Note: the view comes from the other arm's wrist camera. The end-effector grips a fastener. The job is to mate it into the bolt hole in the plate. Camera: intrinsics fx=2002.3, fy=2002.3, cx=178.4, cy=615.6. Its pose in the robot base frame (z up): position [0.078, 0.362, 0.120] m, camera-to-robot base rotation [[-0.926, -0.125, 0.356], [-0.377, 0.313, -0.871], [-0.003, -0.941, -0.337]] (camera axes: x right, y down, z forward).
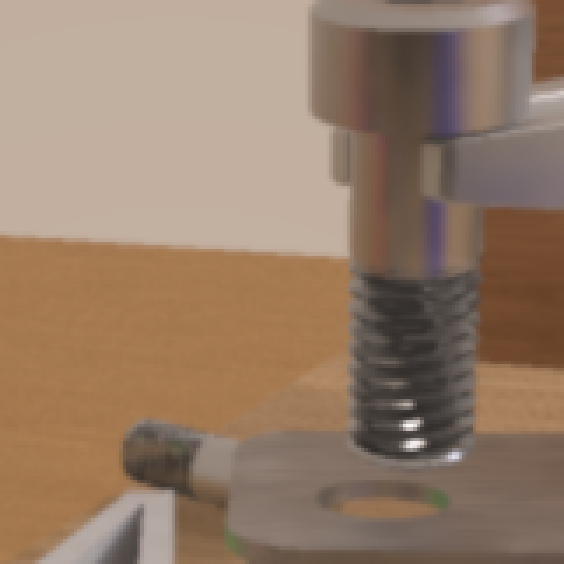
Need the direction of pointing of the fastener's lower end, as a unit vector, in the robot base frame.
[0.03, -0.15, -0.99]

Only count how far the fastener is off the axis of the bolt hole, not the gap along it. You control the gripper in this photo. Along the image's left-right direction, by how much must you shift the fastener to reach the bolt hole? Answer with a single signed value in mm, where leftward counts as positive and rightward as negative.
+4.0 mm

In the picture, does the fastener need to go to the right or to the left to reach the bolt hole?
It needs to go to the left.

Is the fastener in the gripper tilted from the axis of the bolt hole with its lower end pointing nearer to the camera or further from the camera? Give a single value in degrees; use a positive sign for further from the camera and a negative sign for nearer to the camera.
8.5

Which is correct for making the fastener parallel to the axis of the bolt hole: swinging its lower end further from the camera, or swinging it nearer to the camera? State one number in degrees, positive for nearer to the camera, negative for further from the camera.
8.5

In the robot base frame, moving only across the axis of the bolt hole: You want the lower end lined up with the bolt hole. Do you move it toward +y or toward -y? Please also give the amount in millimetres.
+y, 2.8 mm

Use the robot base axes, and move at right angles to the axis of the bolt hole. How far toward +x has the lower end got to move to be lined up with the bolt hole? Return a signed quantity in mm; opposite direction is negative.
3.4

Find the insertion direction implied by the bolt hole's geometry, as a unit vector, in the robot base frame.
[0.00, 0.00, -1.00]

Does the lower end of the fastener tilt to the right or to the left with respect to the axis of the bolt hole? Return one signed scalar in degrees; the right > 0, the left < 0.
0.7

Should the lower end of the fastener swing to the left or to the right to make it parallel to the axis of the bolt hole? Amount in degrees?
left, 0.7 degrees

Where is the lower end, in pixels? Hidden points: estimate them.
(410, 446)

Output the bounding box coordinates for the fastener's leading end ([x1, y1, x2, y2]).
[351, 423, 470, 470]

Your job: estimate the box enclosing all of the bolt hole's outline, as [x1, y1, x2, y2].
[315, 480, 450, 518]

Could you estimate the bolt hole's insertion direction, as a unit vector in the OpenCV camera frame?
[0.00, 0.94, 0.34]

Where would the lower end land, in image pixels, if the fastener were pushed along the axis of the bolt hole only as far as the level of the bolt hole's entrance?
(408, 496)

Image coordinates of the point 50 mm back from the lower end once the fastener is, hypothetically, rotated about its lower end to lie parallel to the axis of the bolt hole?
(423, 111)
